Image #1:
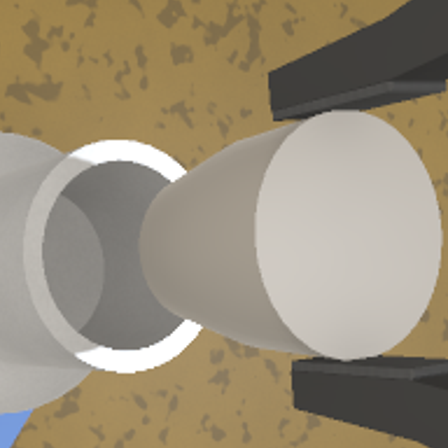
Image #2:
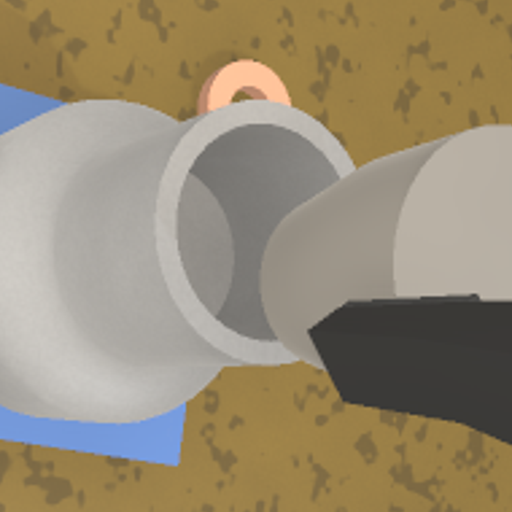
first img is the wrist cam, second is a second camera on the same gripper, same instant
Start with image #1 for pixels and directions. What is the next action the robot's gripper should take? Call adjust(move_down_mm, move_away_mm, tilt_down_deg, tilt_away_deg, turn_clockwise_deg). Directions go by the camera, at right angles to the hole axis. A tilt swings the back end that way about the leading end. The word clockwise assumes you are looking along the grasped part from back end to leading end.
adjust(-0.5, -9.0, -2, -1, 0)
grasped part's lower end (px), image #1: (199, 248)
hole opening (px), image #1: (126, 255)
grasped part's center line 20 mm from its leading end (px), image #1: (294, 240)
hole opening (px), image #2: (269, 232)
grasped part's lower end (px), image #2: (329, 283)
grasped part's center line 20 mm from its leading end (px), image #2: (439, 274)
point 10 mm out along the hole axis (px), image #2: (316, 223)
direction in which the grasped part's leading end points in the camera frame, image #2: [-0.38, 0.01, 0.92]
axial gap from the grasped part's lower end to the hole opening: 7 mm
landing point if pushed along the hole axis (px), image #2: (296, 287)
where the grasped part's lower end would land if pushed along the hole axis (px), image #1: (171, 252)
